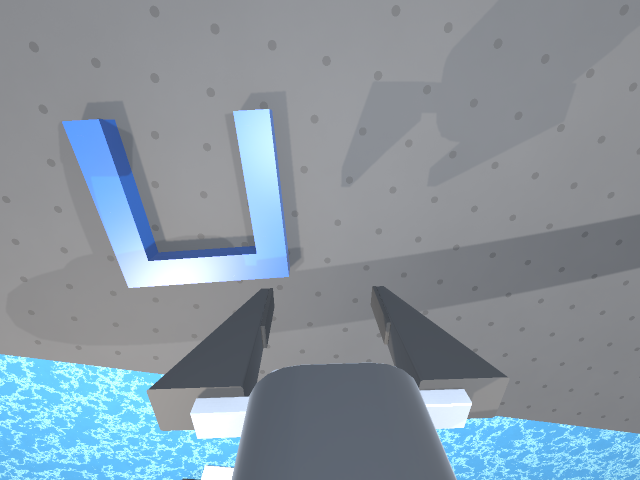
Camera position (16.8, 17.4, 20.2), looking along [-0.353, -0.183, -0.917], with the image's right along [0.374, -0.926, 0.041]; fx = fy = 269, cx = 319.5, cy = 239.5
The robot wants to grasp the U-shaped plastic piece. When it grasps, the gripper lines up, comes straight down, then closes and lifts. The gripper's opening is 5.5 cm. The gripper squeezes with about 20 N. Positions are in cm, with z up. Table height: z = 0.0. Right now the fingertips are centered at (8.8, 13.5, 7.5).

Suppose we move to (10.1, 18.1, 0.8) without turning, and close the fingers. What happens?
It's held firmly, and lifts cleanly.

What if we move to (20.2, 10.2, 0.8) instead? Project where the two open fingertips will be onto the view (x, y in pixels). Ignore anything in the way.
(387, 116) and (468, 116)

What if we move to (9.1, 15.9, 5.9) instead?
(239, 264) and (331, 262)
